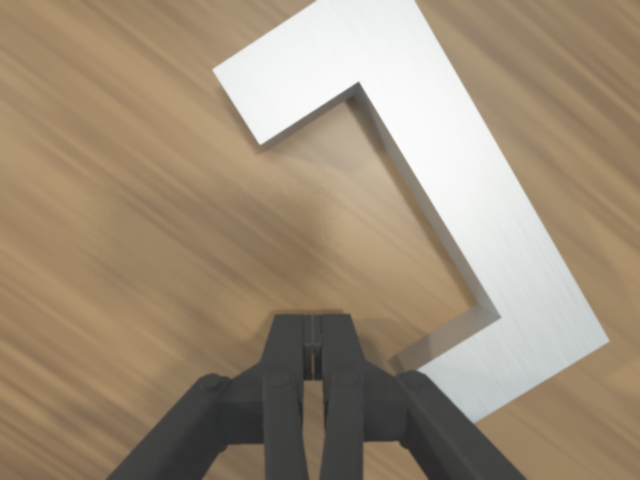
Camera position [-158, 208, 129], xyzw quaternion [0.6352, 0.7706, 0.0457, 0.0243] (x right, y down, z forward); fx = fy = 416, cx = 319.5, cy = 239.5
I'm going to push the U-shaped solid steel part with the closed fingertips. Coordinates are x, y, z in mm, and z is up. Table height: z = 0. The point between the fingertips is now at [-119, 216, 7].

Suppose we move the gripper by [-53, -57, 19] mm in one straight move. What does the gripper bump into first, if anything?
Nothing

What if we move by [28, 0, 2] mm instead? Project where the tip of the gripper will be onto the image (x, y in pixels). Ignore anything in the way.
[295, 422]

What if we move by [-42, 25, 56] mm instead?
[516, 217]
